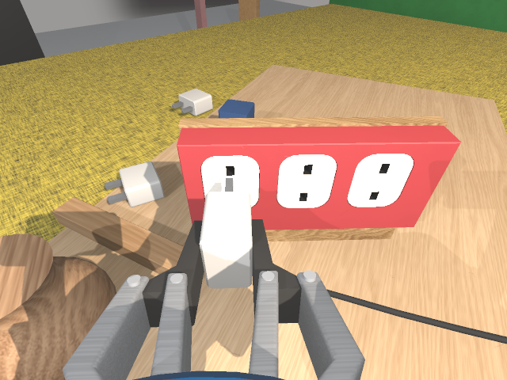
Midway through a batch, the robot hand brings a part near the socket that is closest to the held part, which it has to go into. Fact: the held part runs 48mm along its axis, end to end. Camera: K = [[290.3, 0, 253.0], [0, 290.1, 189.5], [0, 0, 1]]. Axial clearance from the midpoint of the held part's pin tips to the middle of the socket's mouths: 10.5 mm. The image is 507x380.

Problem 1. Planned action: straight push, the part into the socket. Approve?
Yes. It's lined up and straight, so slide it straight in.
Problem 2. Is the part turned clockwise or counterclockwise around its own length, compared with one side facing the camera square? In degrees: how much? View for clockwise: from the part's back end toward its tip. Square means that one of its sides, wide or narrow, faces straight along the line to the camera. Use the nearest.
counterclockwise, 4 degrees
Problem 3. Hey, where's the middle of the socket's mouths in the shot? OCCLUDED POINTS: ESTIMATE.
(231, 185)
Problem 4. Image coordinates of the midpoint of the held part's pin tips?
(230, 196)
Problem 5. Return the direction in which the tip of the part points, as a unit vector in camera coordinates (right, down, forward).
[-0.03, -0.66, 0.75]
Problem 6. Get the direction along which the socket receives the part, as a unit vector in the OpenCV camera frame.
[-0.03, -0.66, 0.75]
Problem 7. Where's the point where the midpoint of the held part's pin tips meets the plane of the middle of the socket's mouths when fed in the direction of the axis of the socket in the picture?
(230, 185)
